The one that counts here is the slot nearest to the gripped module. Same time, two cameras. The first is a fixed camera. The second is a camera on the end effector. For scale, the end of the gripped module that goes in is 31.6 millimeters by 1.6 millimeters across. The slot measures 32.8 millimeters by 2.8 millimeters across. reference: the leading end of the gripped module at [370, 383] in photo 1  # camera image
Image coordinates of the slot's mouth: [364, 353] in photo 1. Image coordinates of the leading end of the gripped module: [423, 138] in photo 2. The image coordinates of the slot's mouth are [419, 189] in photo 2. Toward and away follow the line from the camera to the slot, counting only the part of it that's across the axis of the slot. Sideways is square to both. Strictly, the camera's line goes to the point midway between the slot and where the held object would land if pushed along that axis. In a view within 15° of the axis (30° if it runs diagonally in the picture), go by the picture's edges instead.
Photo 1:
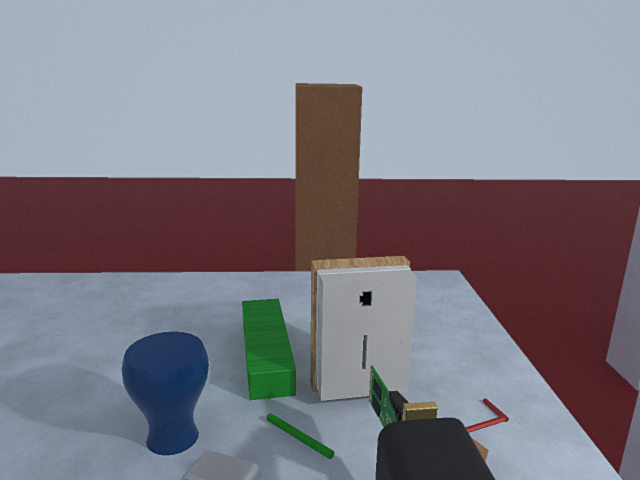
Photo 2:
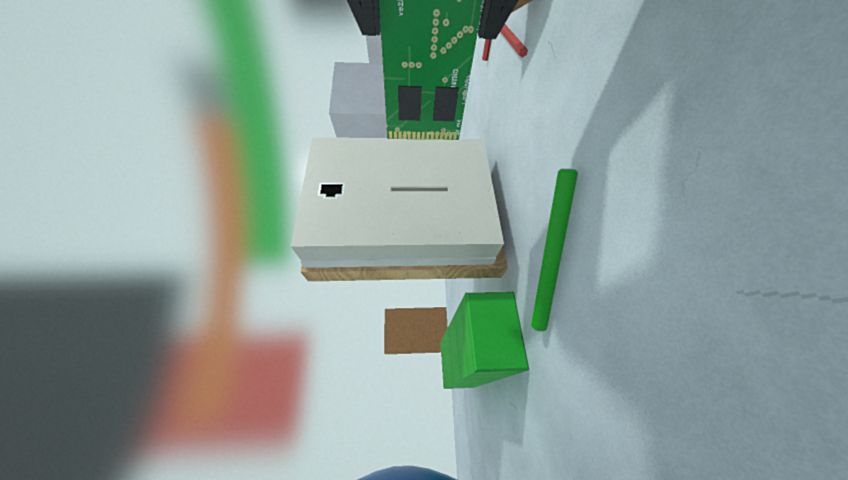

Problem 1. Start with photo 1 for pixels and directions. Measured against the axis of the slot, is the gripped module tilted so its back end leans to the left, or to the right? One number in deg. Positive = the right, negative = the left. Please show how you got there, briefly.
Tip at [370, 383]
30 mm back along its center line: [385, 407]
If it were straight, that would be at [381, 407]
The difference has a component of 3.3 px to the right
At about 1.42 px/mm, that's 3.3 / 1.42 = 2.3 mm
Its back end leans asin(2.3 / 30) = 4° that way, so its tip points to the left
Answer: 4

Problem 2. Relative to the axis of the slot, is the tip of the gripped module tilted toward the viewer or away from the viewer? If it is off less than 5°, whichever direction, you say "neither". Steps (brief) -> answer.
If it were straight, the gripped module would be seen about 38° from end-on
It's seen about 40° from end-on
Its back end leans 40 - 38 = 2° away from the viewer, so its tip points toward the viewer
Answer: neither

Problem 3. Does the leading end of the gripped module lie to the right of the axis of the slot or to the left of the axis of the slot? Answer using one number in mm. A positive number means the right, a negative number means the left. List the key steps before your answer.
Tip at [370, 383], slot at [364, 353]
Gap along the axis ≈ 43.3 mm
Pushed straight in, it lands at [357, 353]
Its miss has a component of 6.9 px to the left
Scale that way ≈ 1.19 px/mm
Offset = 6.9 / 1.19 = 5.8 mm
Answer: -5.8

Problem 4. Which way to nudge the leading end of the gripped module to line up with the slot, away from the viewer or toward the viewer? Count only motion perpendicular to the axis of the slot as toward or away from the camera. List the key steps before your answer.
Photo 1: tip at [370, 383], slot at [364, 353]
Photo 2: tip at [423, 138], slot at [419, 189]
Let g be the gap along the axis, d the offset away from photo 1's camera, and s the offset to the right in photo 1
s ≈ -5.8 mm
In photo 1 it looks 22.1 mm out along the axis: 0.57 g + 0.82 d + 0.01 s = 22.1
In photo 2 it looks 0.2 mm across the axis (right is positive): 0.88 d - 0.48 s = 0.2
Solving: g = 43.1 mm, d = -2.9 mm
Answer: Away
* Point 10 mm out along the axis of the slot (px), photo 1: [367, 359]
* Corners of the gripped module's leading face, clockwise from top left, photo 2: [387, 136], [458, 137], [458, 140], [387, 139]
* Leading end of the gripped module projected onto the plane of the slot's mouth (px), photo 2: [419, 198]
